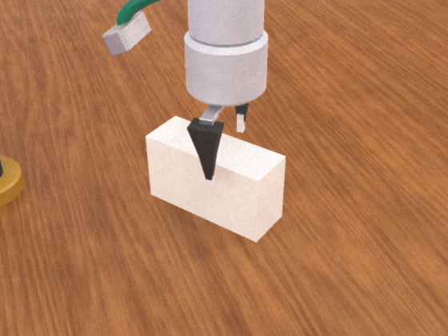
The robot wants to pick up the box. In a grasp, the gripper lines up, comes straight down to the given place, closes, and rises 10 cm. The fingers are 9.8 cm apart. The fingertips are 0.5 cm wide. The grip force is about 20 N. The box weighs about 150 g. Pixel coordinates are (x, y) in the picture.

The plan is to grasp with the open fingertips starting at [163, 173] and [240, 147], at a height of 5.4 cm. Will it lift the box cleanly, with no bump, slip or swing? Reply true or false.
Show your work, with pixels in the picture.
Way in: clear.
The fingers overlap it by 2.6 cm from their tips.
Width at the pads: 5.8 cm
Once gripped, the pads press on it about 20° from head-on.
Weight: about 150 g
Center of mass: [214, 176], 1.8 cm horizontally from the middle of where it's gripped
The pads can hold that.
Answer: true
